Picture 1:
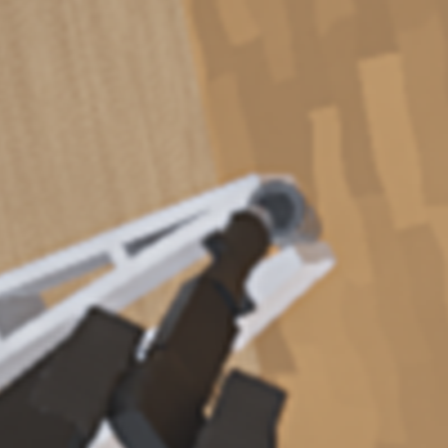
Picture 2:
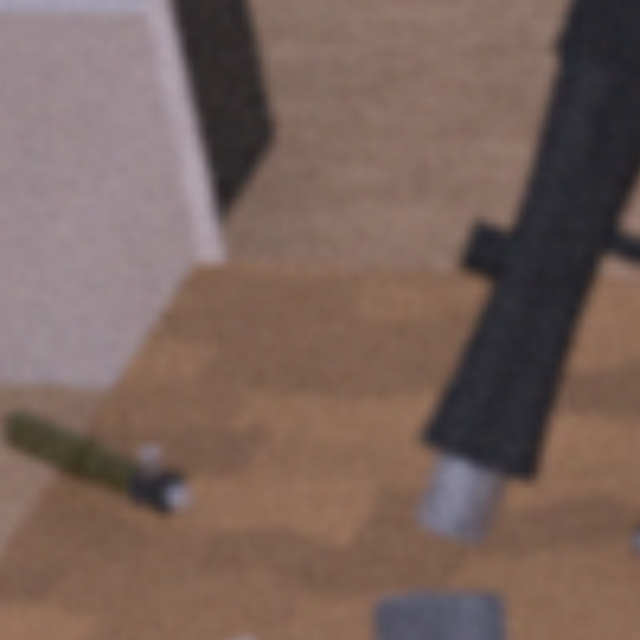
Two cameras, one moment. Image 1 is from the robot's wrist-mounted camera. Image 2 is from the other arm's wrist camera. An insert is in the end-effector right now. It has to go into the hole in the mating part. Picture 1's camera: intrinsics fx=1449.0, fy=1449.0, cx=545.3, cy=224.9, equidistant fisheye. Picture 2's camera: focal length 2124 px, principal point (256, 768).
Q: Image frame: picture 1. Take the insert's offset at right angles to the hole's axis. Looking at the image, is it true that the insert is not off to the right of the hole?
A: Yes

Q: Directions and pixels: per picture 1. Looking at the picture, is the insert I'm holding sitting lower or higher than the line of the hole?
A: lower

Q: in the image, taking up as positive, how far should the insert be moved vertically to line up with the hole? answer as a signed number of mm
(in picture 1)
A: +2 mm

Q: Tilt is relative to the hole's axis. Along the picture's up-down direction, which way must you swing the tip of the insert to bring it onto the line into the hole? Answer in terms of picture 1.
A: Downward

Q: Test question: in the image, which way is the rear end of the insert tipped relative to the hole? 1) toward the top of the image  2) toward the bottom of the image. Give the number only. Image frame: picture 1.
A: 2

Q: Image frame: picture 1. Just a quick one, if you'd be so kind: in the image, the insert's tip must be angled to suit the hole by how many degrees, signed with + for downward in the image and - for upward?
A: +27.0°

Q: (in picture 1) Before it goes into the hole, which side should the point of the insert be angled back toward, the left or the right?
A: It should be angled back toward the left.
